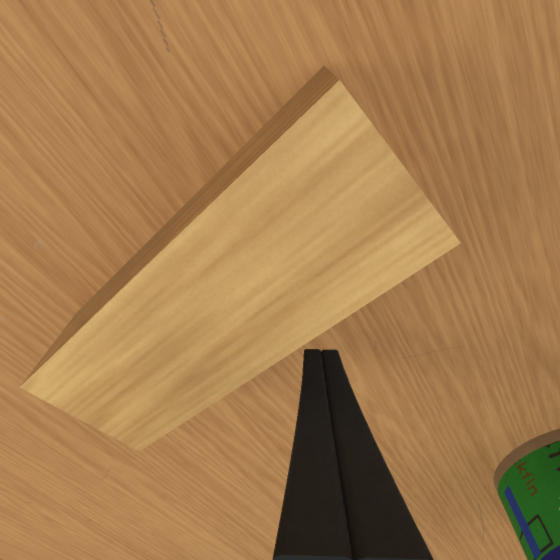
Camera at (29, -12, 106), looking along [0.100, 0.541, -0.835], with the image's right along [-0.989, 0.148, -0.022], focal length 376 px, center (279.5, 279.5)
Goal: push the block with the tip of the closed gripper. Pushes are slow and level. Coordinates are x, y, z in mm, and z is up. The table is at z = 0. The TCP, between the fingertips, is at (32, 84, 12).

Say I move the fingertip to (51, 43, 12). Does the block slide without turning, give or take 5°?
No.
